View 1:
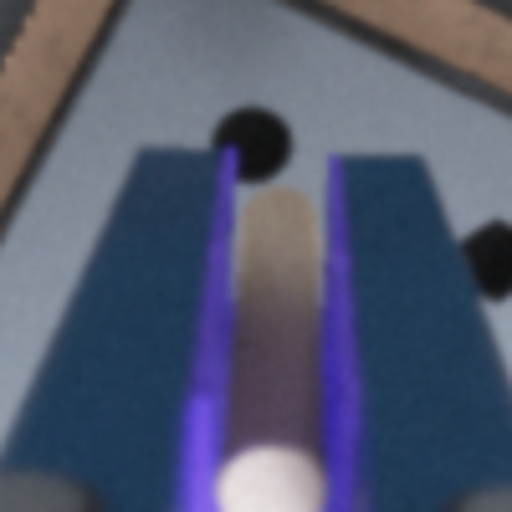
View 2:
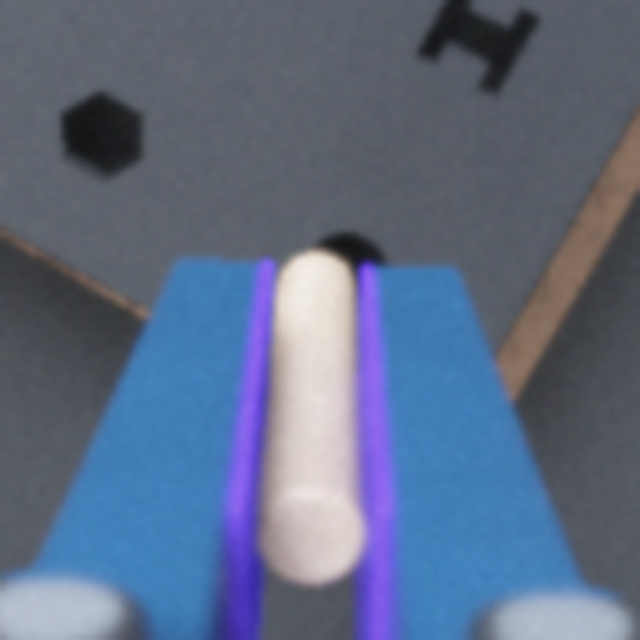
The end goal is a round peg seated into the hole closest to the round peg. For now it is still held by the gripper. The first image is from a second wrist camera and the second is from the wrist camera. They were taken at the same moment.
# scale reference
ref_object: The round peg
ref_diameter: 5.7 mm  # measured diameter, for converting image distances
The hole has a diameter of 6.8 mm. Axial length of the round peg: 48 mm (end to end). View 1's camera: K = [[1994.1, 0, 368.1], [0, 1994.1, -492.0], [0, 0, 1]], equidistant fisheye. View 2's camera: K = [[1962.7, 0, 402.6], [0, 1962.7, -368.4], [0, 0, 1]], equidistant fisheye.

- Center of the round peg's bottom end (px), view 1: [279, 220]
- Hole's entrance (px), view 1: [252, 145]
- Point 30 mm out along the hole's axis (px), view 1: [285, 263]
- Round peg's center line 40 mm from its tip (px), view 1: [274, 430]
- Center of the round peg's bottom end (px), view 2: [316, 289]
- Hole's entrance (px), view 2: [346, 271]
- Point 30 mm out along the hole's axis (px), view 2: [307, 387]
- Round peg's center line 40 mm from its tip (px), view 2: [311, 483]
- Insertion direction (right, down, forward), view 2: [0.06, 0.06, 1.00]
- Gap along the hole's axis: 13.3 mm
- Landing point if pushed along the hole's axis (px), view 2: [333, 245]
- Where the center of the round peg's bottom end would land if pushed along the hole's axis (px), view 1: [265, 171]
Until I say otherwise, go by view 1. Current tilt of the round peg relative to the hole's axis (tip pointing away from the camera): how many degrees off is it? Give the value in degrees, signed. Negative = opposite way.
+1
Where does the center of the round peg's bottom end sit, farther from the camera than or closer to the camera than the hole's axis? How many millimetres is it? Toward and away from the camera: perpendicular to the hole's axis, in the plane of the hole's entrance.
Farther, 2.4 mm
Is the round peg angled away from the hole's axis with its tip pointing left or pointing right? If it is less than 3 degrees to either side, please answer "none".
Right
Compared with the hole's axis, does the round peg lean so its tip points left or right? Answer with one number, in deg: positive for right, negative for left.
+5
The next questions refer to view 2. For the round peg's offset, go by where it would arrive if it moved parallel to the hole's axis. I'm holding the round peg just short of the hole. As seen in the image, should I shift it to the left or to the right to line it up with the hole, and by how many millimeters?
To the right, 1.7 mm
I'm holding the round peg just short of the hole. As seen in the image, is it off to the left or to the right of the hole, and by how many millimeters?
To the left, 1.7 mm
